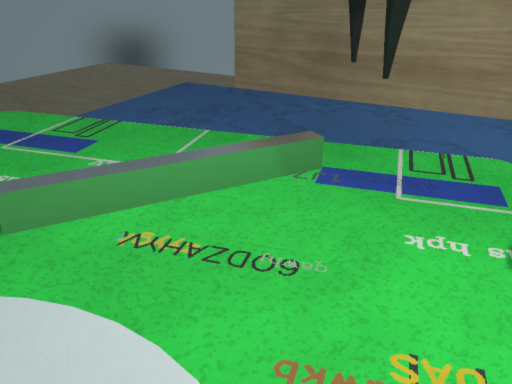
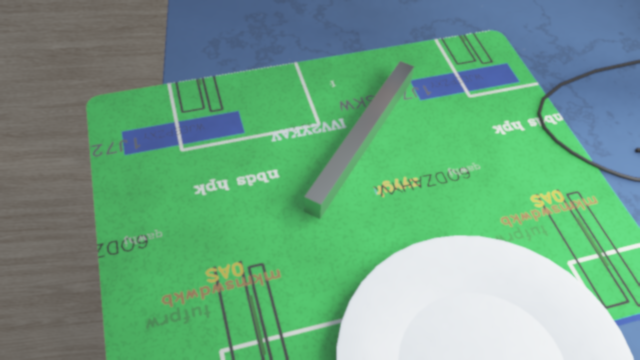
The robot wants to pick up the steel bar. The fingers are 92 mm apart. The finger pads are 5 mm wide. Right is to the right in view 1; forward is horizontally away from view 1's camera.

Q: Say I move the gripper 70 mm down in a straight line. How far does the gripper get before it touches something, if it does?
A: About 61 mm
